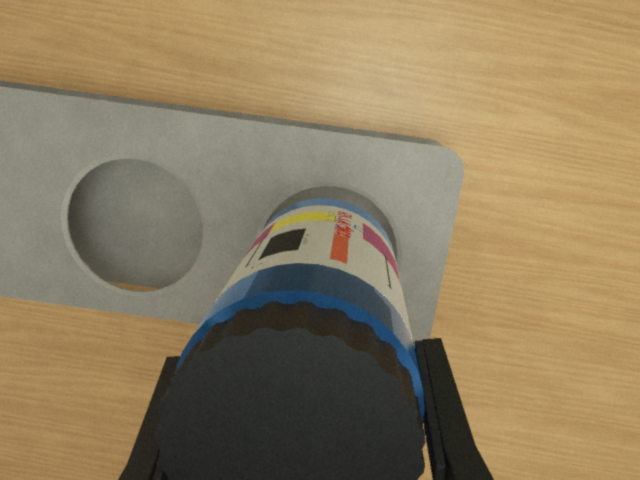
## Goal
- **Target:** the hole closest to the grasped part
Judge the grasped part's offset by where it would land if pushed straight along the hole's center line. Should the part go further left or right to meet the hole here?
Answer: right

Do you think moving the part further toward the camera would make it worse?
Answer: Yes

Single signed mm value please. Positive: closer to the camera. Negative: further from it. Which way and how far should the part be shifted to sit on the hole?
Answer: -4.1
